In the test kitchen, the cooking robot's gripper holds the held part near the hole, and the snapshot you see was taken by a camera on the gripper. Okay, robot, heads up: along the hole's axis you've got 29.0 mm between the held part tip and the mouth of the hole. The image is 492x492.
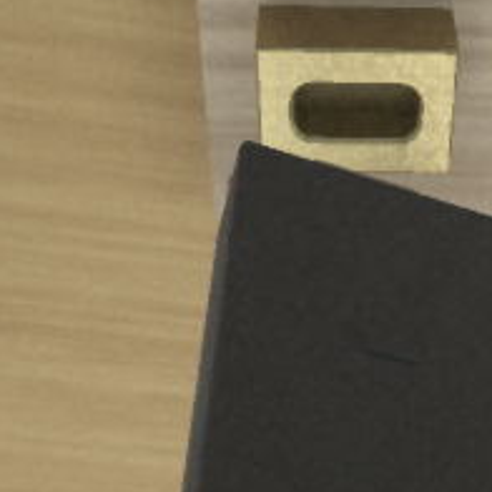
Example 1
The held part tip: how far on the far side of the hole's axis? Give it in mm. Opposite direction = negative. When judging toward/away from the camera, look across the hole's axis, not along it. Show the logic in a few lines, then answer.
Leading end at x=360, y=196, hole at x=356, y=114
Gap along the axis ≈ 29.0 mm
Pushed straight in, it lands at x=357, y=90
Its miss has a component of 23.2 px nearer to the camera
Scale that way ≈ 6.94 px/mm
Offset = 23.2 / 6.94 = 3.3 mm
Answer: -3.3
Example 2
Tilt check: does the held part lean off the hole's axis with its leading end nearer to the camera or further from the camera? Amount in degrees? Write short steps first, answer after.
If it were straight, the held part would be seen about 29° from end-on
It's seen about 26° from end-on
Its tail end leans 29 - 26 = 3° nearer to the camera, so its leading end points further from the camera
Answer: 3° further
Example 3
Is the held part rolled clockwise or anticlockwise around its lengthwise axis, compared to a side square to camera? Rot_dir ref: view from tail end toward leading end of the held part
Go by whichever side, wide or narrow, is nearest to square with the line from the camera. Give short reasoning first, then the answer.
Across its leading end, its midline runs from x=300, y=177 to x=419, y=214
Square to the camera, that would run from x=297, y=198 to x=422, y=194
So it's rolled about 20° clockwise
Answer: clockwise
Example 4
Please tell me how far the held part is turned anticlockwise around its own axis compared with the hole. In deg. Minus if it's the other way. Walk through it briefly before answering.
Across its leading end, its midline runs from x=300, y=177 to x=419, y=214
Matched to the hole, that would run from x=297, y=195 to x=422, y=197
So it's rolled about 17° clockwise
Answer: -17
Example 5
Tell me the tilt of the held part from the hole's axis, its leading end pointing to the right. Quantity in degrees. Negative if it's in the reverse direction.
0
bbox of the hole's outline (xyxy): [293, 86, 419, 140]
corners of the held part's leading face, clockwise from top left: x=306, y=155, x=427, y=193, x=411, y=235, x=293, y=199
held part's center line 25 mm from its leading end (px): x=364, y=301
